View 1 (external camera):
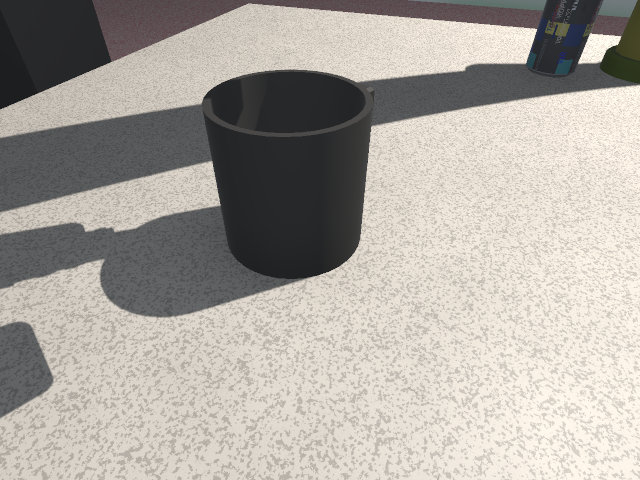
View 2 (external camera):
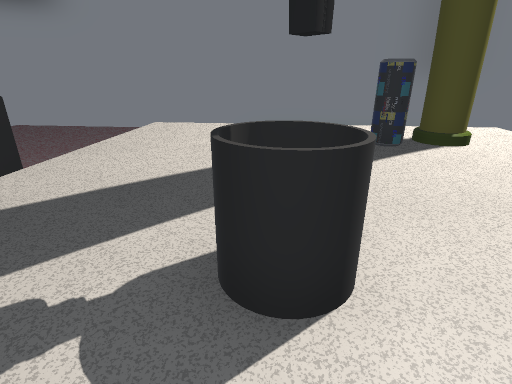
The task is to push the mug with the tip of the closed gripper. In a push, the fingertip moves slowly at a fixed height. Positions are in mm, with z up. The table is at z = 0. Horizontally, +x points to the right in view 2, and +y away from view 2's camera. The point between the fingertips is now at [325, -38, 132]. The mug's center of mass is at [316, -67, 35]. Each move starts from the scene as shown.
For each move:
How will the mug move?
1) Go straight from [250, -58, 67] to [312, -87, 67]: It slides, and turns counterclockwise by about 35° (seen from above).
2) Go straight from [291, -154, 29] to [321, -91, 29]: It slides, and turns counterclockwise by about 25° (seen from above).
